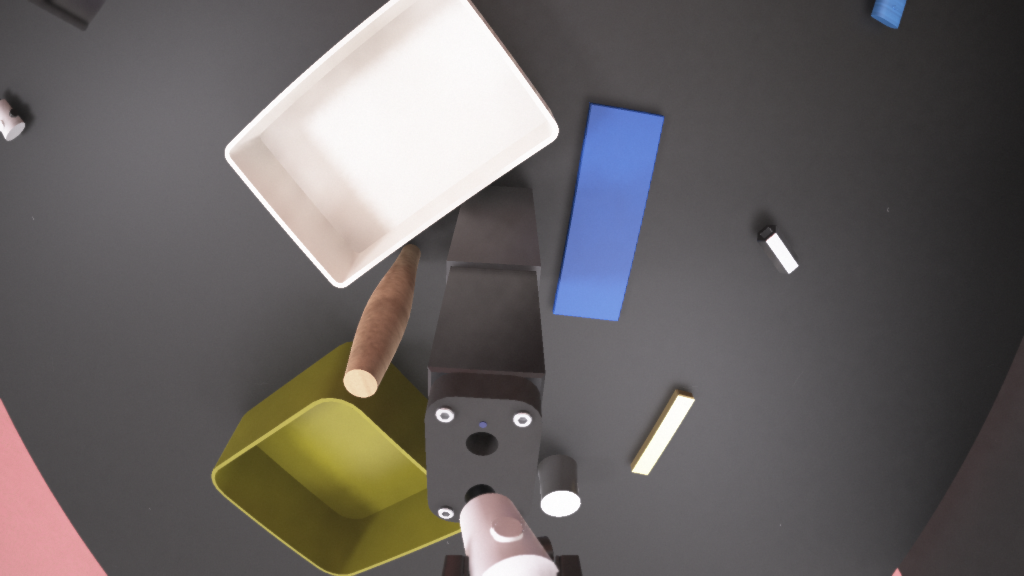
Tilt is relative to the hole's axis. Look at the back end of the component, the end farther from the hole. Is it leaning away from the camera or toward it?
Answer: Toward it
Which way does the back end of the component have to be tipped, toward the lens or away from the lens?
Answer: Away from the lens
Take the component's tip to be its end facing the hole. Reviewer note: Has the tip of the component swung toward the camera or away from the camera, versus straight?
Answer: The tip has swung 14° away from the camera.
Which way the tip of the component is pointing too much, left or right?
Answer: It points too much to the left.
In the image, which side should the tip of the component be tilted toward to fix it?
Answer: Right
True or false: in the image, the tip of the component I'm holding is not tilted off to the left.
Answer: False
